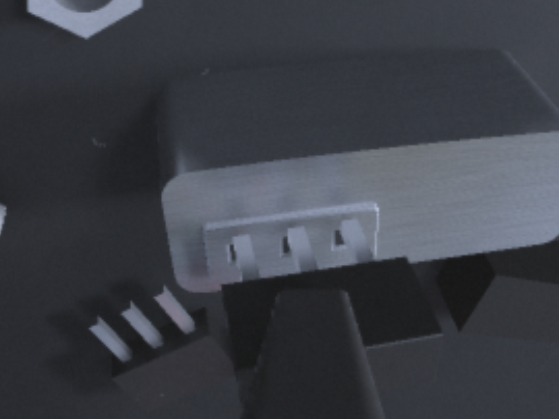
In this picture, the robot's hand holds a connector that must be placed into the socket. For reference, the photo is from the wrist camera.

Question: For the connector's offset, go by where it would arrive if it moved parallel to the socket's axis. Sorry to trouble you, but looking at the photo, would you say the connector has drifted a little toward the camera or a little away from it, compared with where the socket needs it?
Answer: toward
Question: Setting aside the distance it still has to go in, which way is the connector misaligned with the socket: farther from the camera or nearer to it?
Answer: Nearer
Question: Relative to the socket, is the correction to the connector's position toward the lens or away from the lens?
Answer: Away from the lens
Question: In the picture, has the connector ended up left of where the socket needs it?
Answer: No
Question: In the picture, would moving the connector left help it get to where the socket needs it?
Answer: Yes
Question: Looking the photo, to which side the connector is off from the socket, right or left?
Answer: Right
